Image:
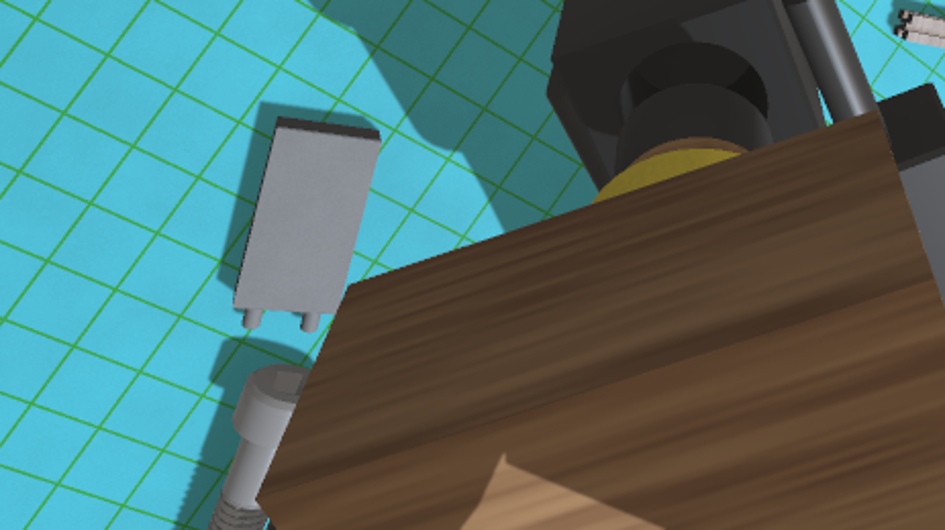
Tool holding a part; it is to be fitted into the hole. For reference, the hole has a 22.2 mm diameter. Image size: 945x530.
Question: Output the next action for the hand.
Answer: It's lined up and straight, so guide it straight in.
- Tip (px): [695, 148]
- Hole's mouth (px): [693, 108]
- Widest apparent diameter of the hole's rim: 149 px
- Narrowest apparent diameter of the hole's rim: 129 px
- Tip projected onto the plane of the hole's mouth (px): [694, 107]
